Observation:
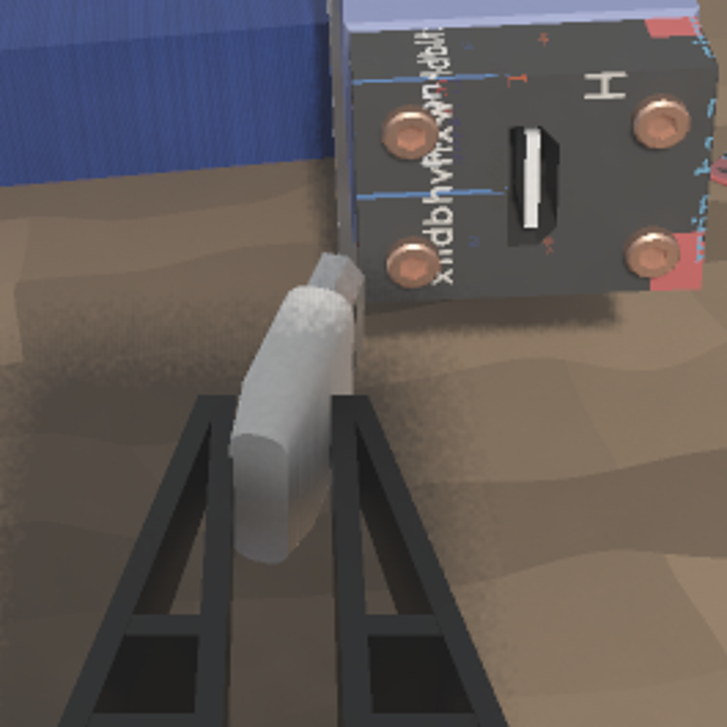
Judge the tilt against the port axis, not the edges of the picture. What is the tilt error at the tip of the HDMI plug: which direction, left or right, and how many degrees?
Right, 17°

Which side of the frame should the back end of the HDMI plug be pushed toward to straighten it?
Right

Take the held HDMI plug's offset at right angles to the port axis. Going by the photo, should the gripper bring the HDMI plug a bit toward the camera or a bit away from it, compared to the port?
A bit toward the camera, 11.9 mm.

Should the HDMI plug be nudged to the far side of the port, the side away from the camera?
No

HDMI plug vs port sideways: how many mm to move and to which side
20.9 mm, right

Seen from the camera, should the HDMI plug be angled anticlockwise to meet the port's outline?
Yes

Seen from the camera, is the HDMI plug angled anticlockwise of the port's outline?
No
